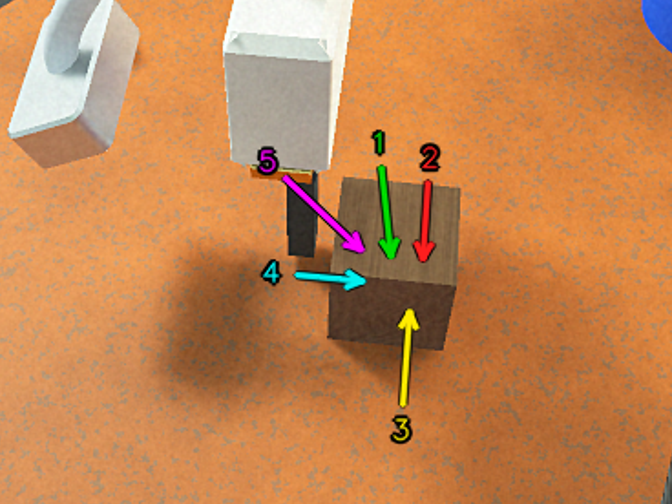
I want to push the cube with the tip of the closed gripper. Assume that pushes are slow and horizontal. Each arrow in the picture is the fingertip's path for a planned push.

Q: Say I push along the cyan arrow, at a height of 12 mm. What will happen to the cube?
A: It slides along with almost no turn.
